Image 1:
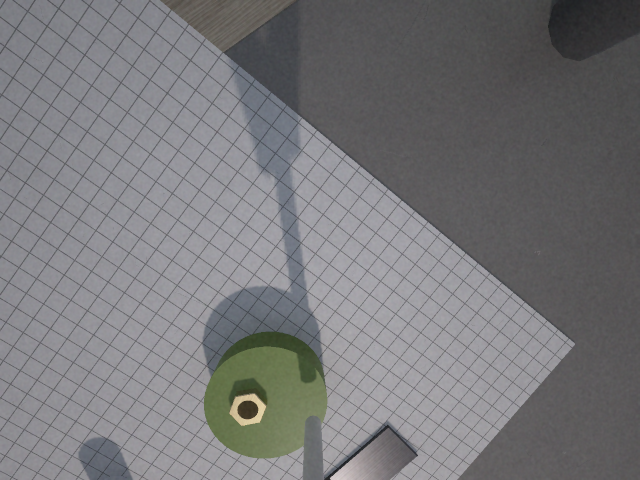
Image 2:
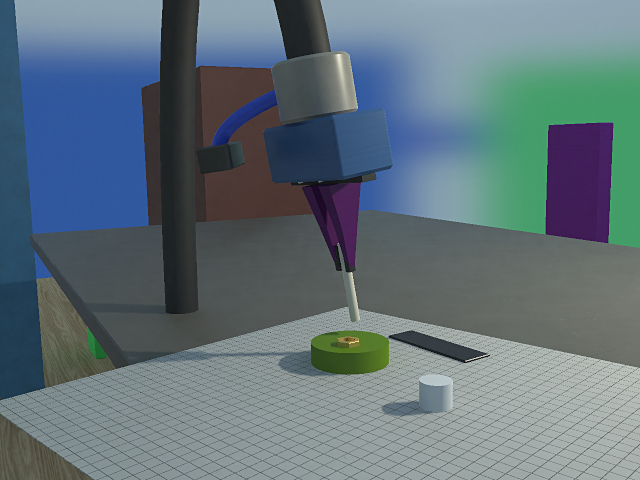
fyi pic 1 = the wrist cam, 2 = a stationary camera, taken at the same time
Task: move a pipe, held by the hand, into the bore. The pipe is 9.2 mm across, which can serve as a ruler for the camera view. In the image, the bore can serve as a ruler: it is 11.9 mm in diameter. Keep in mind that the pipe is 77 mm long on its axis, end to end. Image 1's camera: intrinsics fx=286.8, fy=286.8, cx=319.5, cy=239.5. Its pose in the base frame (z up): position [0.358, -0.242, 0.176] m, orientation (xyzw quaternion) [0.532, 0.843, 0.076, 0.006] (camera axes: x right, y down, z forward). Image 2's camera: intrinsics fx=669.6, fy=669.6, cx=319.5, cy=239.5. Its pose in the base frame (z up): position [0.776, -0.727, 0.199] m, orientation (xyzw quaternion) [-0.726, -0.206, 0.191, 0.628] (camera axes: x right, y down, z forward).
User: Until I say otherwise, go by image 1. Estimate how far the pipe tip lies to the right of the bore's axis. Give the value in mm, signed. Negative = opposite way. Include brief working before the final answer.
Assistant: Tip at (313, 423), bore at (247, 409)
Gap along the axis ≈ 8.2 mm
Pushed straight in, it lands at (312, 413)
Its miss has a component of 64.7 px to the right
Scale that way ≈ 1.74 px/mm
Offset = 64.7 / 1.74 = 37.2 mm
Answer: +37.2

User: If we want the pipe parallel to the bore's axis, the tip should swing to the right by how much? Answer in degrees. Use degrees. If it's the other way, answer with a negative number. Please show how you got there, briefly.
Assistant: Tip at (313, 423)
30 mm back along its center line: (313, 465)
If it were straight, that would be at (316, 475)
The difference has a component of 4.0 px to the left
At about 2.21 px/mm, that's 4.0 / 2.21 = 1.8 mm
Its tail end leans asin(1.8 / 30) = 3° that way, so its tip points to the right
Answer: -3

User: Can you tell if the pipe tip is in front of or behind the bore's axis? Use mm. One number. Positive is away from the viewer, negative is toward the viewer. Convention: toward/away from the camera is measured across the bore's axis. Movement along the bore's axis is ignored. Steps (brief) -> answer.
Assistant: Image 1: tip at (313, 423), bore at (247, 409)
Image 2: tip at (355, 320), bore at (348, 339)
Let g be the gap along the axis, d the offset away from image 1's camera, and s the offset to the right in image 1
s ≈ 37.2 mm
In image 1 it looks 1.0 mm out along the axis: 0.63 g + 0.77 d - 0.12 s = 1.0
In image 2 it looks 18.3 mm out along the axis: 0.96 g - 0.05 d + 0.28 s = 18.3
Solving: g = 8.2 mm, d = 0.4 mm
Answer: +0.4

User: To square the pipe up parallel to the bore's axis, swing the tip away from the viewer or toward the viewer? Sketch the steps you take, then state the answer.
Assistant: If it were straight, the pipe would be seen about 40° from end-on
It's seen about 32° from end-on
Its tail end leans 40 - 32 = 8° toward the viewer, so its tip points away from the viewer
Answer: toward
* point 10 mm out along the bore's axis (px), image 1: (244, 423)
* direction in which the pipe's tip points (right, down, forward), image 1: [-0.03, 0.02, 1.00]
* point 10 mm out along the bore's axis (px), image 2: (348, 328)
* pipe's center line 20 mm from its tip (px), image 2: (352, 300)
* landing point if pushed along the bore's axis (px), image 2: (355, 328)

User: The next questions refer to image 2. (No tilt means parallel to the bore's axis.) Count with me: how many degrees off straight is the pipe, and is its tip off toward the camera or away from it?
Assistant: 2 degrees, away from the camera.

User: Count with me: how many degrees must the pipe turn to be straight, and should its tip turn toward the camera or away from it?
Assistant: 2 degrees, toward the camera.
